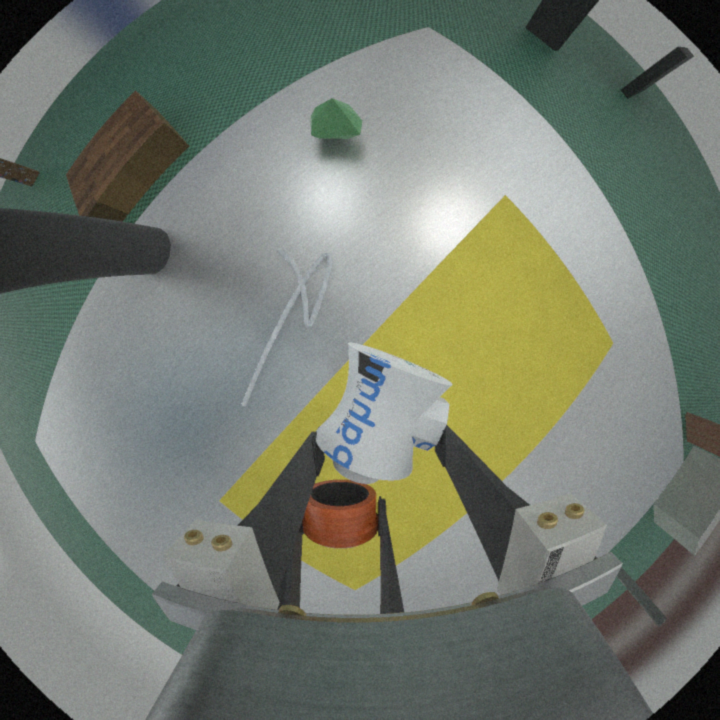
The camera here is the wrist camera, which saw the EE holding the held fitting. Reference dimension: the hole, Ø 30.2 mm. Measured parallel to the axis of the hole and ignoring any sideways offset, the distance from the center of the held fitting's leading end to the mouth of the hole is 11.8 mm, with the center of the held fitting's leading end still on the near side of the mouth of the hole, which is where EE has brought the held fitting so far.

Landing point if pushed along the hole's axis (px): (356, 488)
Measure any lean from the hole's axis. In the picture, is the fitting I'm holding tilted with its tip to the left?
Yes
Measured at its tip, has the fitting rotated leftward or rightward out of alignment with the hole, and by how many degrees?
Leftward, 20.3°
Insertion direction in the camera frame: [0.00, 1.00, -0.01]
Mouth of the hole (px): (339, 493)
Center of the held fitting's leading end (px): (356, 469)
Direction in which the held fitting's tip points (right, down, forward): [-0.35, 0.93, 0.13]
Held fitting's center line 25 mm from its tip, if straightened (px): (355, 425)
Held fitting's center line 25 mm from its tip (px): (372, 430)
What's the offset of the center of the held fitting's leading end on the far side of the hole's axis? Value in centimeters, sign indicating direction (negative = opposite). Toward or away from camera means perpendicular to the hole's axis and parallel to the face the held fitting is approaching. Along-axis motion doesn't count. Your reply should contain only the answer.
0.62
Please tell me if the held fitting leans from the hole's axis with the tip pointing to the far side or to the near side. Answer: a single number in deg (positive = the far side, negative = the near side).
9.8
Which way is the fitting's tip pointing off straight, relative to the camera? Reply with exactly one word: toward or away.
away
